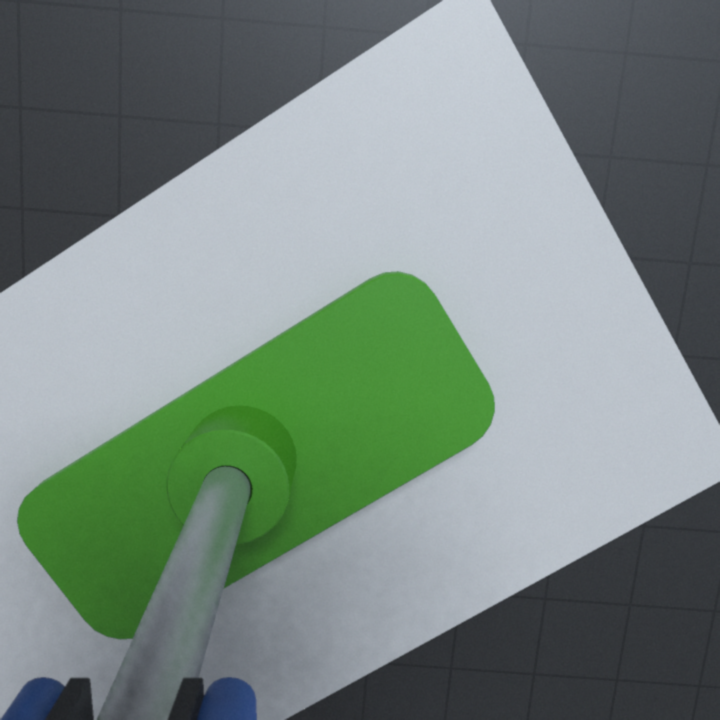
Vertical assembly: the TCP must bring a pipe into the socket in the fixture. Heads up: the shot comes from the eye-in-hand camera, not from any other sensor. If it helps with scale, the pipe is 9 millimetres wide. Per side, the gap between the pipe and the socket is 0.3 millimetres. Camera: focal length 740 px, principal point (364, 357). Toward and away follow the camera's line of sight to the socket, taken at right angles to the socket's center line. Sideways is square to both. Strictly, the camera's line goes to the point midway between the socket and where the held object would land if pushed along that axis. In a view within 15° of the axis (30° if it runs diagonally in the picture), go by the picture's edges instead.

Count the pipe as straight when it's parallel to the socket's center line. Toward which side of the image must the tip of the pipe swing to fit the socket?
Right
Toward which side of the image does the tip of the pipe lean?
Left
